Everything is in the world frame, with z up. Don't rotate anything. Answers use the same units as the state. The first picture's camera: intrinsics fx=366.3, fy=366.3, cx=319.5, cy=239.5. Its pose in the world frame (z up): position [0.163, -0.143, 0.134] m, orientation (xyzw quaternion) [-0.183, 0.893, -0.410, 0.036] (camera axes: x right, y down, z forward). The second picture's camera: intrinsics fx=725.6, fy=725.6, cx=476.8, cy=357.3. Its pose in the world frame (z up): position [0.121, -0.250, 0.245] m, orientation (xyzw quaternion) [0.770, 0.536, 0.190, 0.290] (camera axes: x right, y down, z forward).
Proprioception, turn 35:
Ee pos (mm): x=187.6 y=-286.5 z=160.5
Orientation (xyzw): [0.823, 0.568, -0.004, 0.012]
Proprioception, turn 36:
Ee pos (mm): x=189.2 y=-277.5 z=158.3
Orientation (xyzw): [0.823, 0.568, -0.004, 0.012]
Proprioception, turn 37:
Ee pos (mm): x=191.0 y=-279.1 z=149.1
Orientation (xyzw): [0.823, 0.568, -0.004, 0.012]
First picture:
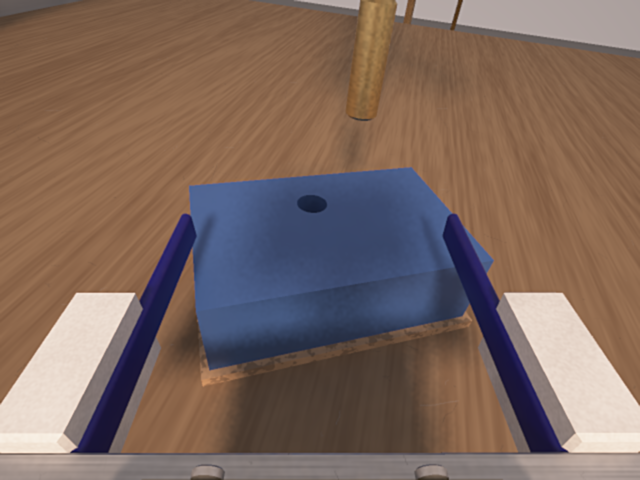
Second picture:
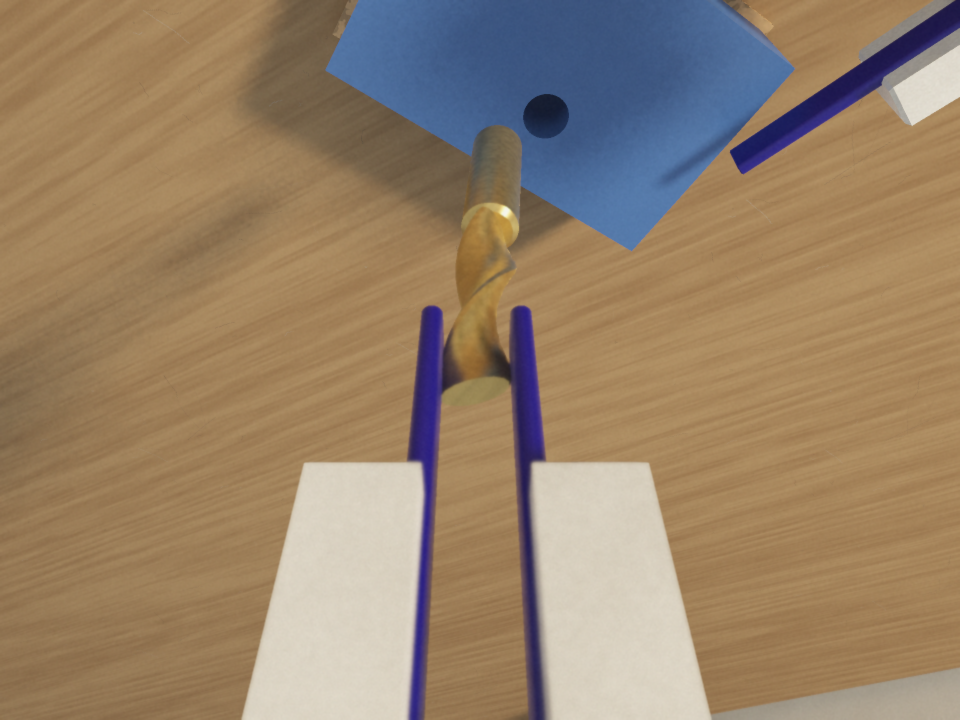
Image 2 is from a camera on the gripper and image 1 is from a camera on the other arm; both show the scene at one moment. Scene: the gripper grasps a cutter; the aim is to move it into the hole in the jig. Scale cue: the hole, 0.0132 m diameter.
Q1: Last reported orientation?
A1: [0.823, 0.568, -0.004, 0.012]

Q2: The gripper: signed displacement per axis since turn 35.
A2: x=3.4 y=7.4 z=-11.4

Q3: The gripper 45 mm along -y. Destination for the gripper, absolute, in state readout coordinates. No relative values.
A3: x=191.0 y=-324.1 z=149.1

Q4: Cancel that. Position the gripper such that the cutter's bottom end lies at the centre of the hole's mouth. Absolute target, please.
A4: x=203.6 y=-268.7 z=111.0
